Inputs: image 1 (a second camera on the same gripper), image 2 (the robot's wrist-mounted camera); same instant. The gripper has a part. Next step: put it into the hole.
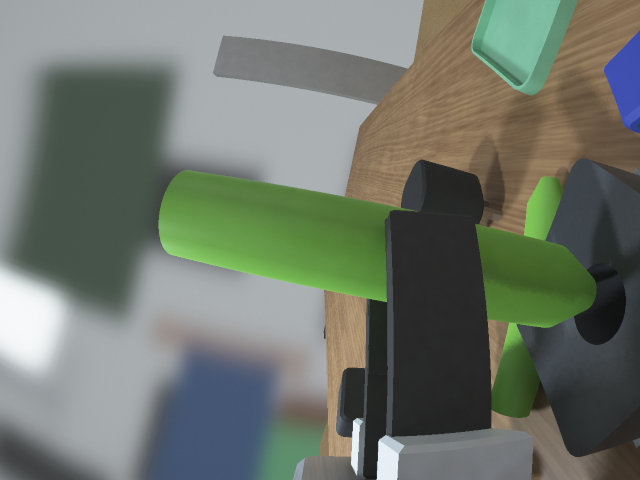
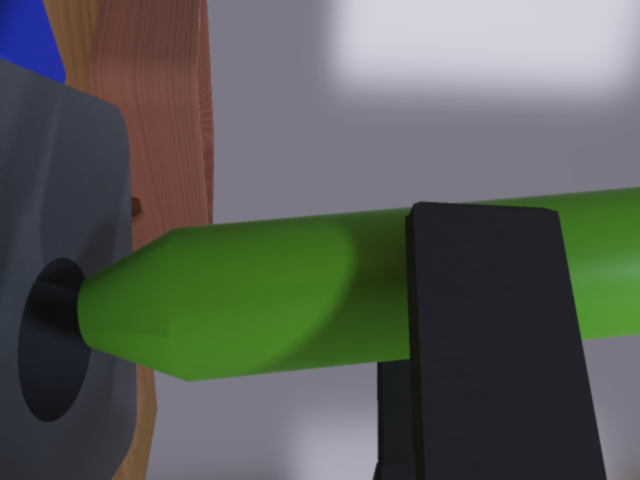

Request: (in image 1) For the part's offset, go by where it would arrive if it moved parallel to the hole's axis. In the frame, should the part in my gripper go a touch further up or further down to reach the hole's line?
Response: down
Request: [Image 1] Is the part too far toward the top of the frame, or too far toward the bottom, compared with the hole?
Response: Too far toward the top
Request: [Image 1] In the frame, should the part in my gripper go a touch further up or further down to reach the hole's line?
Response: down
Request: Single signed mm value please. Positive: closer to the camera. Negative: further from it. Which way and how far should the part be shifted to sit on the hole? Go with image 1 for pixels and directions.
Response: 2
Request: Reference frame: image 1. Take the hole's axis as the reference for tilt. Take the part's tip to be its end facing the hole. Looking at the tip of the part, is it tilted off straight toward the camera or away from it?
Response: Toward
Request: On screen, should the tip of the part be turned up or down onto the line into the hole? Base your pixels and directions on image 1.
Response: up
